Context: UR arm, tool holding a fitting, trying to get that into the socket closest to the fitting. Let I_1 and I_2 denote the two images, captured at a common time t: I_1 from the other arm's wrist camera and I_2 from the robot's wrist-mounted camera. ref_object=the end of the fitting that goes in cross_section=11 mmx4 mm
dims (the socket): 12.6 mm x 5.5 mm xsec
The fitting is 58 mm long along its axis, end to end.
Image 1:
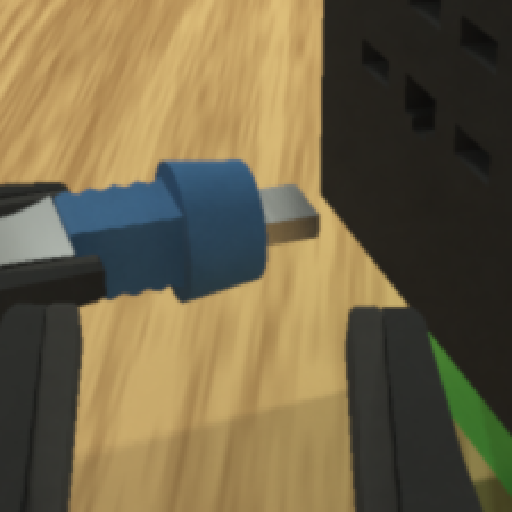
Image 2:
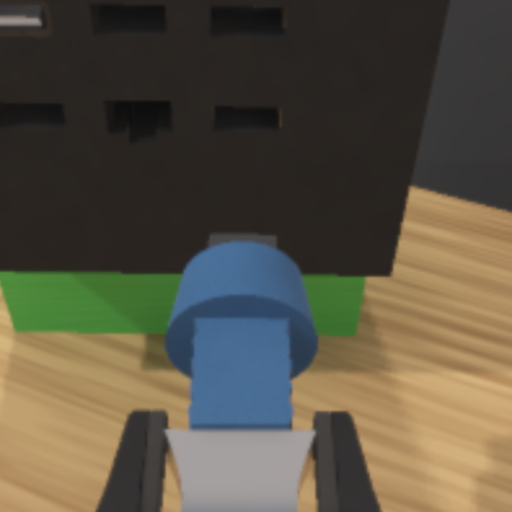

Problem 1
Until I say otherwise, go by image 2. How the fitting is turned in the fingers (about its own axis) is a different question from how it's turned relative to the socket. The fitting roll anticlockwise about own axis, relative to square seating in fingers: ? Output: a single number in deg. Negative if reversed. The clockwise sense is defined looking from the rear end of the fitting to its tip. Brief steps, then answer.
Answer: Across its tip, its midline runs from (211, 242) to (274, 243)
Square in the fingers, that would run from (211, 242) to (274, 243)
So it's rolled about 0°
Answer: 0
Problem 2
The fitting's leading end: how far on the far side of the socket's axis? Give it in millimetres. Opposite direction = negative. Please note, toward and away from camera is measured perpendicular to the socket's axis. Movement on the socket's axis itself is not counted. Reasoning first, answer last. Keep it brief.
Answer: Image 2: tip at (242, 242), socket at (246, 119)
Image 1: tip at (307, 209), socket at (471, 154)
Let g be the gap along the axis, d the offset away from image 2's camera, and s the offset to the right in image 2
s ≈ -0.5 mm
In image 2 it looks 20.0 mm out along the axis: 0.55 g + 0.84 d = 20.0
In image 1 it looks 26.7 mm out along the axis: 0.91 g + 0.2 d - 0.37 s = 26.7
Solving: g = 27.9 mm, d = 5.5 mm
Answer: 5.5
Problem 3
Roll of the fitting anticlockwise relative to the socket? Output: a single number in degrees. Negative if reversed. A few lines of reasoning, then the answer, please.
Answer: Across its tip, its midline runs from (211, 242) to (274, 243)
Matched to the socket, that would run from (211, 242) to (274, 243)
So it's rolled about 0°
Answer: 0
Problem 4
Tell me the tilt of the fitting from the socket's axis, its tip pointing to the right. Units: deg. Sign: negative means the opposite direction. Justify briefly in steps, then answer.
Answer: Tip at (242, 242)
30 mm back along its center line: (241, 391)
If it were straight, that would be at (241, 391)
The difference has a component of 0.0 px to the left
At about 7.3 px/mm, that's 0.0 / 7.3 = 0.0 mm
Its rear end leans asin(0.0 / 30) = 0° that way
Answer: 0
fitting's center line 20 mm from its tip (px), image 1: (185, 229)
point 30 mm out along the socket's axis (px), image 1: (296, 181)
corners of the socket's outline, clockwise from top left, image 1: (455, 123), (490, 155), (488, 186), (453, 153)
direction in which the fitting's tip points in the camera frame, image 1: [0.95, -0.12, 0.29]
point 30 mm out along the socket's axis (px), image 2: (245, 225)
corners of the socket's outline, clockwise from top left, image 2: (212, 106), (280, 107), (279, 132), (213, 131)
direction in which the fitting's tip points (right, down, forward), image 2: [-0.01, -0.70, 0.71]
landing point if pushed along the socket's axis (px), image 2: (244, 144)
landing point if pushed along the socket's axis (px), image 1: (468, 184)
